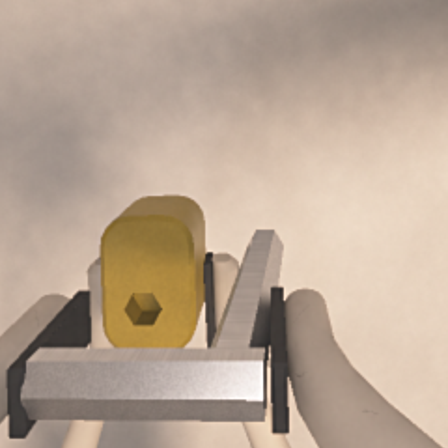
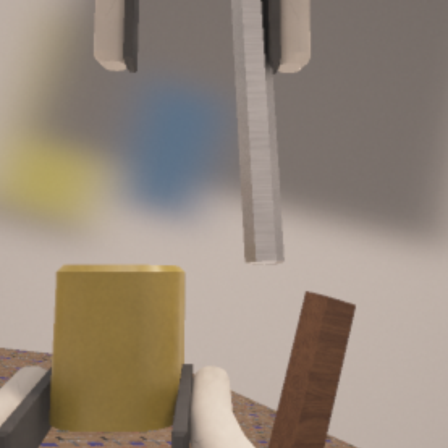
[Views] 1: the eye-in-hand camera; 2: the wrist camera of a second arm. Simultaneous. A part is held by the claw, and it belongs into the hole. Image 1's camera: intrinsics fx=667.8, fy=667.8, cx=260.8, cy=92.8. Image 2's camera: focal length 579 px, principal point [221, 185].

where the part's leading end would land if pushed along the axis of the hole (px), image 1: [265, 244]
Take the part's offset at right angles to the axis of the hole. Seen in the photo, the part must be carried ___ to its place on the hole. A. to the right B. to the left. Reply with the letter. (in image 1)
B
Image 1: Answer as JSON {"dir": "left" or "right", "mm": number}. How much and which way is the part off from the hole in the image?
{"dir": "right", "mm": 22}
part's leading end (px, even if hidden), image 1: [265, 245]
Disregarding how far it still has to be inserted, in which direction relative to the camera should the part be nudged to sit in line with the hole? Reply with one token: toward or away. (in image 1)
away
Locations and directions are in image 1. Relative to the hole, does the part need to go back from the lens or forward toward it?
Back from the lens, 23 mm.
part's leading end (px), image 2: [264, 264]
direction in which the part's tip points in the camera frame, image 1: [0.07, -0.01, 1.00]
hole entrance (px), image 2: [116, 265]
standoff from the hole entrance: 1 mm
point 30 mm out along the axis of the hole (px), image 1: [111, 366]
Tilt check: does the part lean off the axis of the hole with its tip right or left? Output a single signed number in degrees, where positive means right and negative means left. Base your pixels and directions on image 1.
3
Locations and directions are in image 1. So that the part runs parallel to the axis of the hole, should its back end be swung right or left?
right
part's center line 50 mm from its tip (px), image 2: [251, 38]
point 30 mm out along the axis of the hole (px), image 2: [121, 106]
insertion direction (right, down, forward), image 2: [-0.01, 0.99, -0.15]
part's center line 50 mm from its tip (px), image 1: [246, 323]
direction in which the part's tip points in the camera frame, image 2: [0.05, 0.99, -0.16]
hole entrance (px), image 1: [143, 309]
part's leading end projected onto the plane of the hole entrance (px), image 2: [264, 266]
